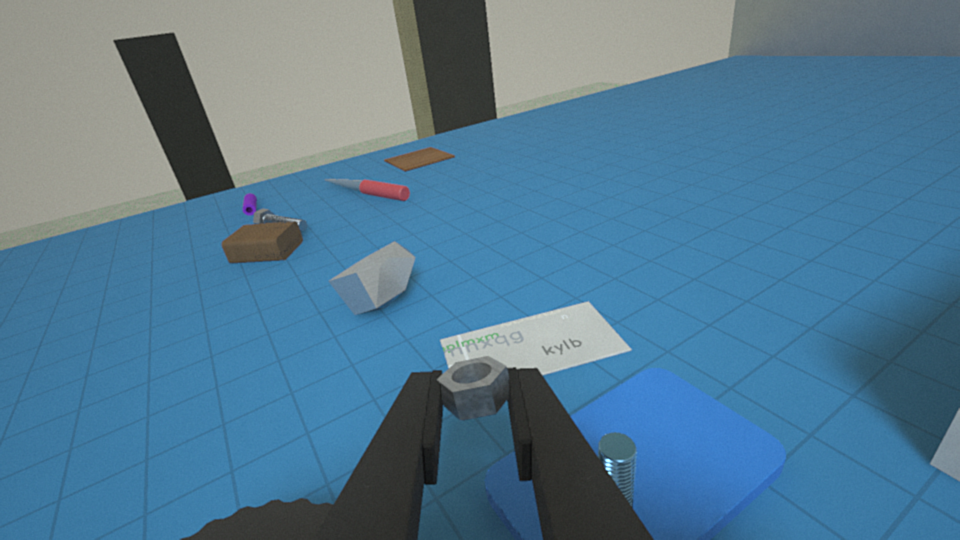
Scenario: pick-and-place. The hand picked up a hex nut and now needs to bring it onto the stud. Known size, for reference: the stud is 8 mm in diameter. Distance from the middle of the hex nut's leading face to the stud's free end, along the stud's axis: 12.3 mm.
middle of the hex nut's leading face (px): (478, 401)
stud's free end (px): (617, 445)
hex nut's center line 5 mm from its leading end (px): (473, 380)
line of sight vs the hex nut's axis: 60°
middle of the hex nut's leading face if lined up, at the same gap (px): (618, 403)
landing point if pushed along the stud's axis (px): (485, 441)
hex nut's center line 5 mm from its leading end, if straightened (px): (475, 383)
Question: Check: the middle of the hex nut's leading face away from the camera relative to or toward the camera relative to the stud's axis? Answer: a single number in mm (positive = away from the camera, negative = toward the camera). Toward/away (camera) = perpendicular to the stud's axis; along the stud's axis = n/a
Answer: 2.0
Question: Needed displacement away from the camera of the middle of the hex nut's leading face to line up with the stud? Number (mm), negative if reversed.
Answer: -2.0
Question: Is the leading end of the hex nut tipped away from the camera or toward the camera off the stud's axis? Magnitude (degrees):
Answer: toward, 14°
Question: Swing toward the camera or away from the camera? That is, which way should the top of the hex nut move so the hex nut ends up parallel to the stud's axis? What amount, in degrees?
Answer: toward, 14°
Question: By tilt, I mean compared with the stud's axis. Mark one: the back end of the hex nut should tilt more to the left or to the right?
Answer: right
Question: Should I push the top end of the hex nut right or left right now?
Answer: Right
